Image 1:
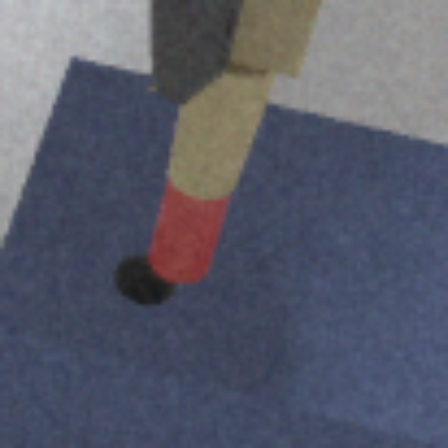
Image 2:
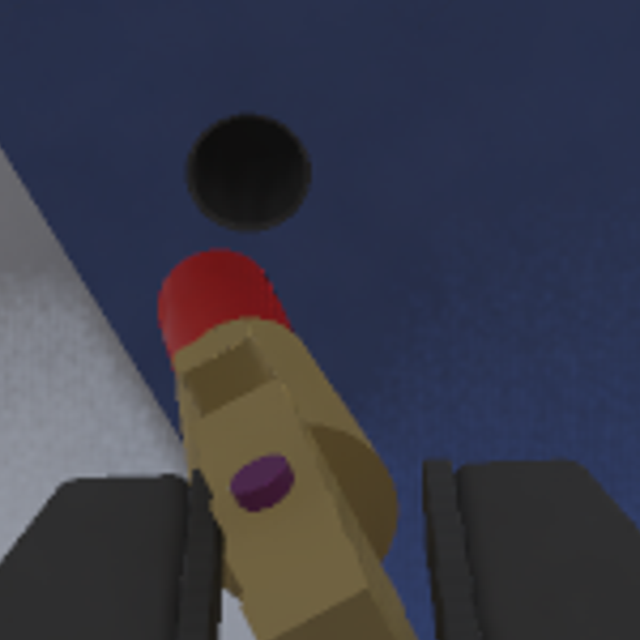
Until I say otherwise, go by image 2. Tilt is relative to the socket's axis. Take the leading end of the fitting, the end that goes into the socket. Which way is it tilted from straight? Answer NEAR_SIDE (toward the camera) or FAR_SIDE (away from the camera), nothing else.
FAR_SIDE

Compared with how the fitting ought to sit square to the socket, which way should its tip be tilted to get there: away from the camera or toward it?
Toward it

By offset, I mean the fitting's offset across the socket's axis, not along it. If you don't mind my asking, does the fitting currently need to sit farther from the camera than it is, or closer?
closer

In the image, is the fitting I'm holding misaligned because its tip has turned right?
No

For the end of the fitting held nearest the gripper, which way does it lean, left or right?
right

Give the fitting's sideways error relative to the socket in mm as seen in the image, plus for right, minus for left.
-1.6 mm
